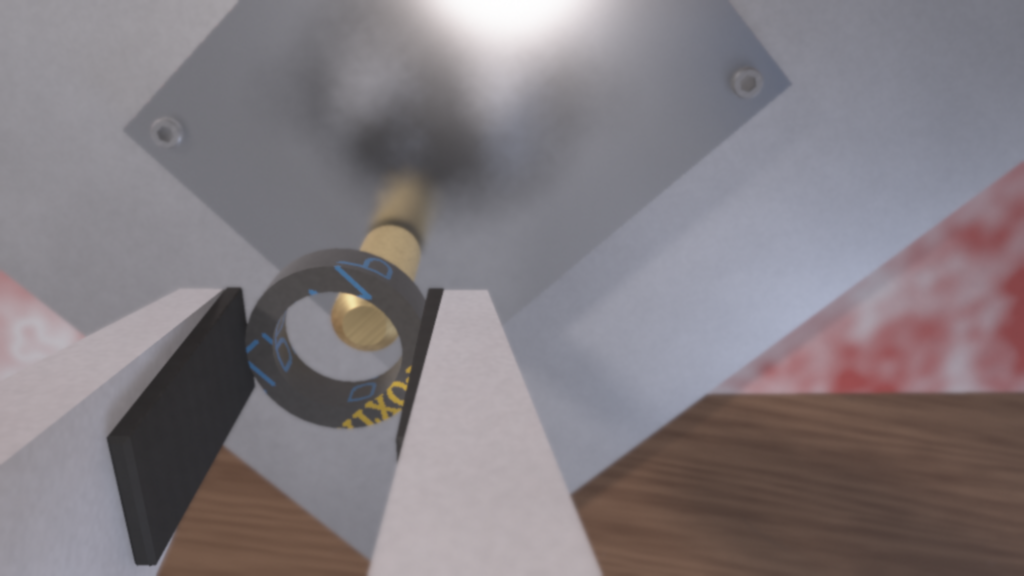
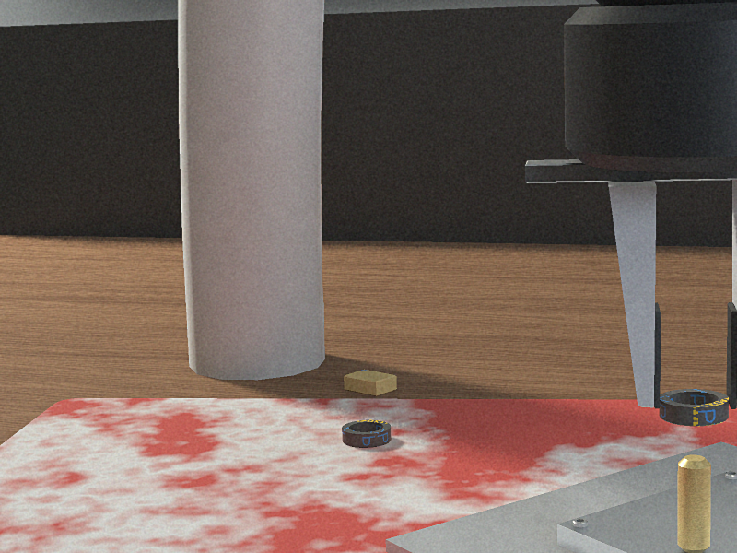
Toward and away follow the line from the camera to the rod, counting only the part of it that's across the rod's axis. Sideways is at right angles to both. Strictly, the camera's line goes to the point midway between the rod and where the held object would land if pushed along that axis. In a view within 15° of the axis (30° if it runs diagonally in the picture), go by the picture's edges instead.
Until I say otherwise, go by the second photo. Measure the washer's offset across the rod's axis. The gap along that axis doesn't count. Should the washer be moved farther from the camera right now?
No
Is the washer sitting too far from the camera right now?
Yes
